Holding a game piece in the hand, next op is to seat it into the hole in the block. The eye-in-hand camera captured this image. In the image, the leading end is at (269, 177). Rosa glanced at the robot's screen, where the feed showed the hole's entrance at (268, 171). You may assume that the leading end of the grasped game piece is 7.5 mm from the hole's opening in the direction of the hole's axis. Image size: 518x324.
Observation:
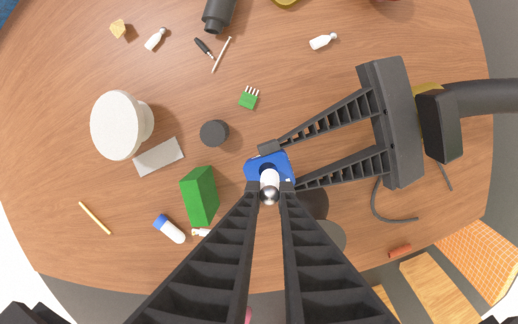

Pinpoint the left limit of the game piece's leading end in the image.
(261, 176)

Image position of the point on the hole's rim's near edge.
(269, 162)

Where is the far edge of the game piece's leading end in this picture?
(268, 185)

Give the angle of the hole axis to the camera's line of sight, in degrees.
18°

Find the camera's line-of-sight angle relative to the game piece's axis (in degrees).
19°

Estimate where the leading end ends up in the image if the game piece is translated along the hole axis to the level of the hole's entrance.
(270, 174)

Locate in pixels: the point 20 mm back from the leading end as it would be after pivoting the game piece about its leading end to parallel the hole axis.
(268, 186)

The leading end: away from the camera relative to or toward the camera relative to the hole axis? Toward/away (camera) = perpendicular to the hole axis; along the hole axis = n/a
Away

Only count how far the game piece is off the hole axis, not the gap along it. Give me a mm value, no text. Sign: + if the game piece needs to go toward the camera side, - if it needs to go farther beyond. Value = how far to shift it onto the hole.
2.2

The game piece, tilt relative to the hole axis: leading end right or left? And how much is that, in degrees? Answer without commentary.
Left, 2°

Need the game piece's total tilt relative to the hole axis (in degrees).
2°
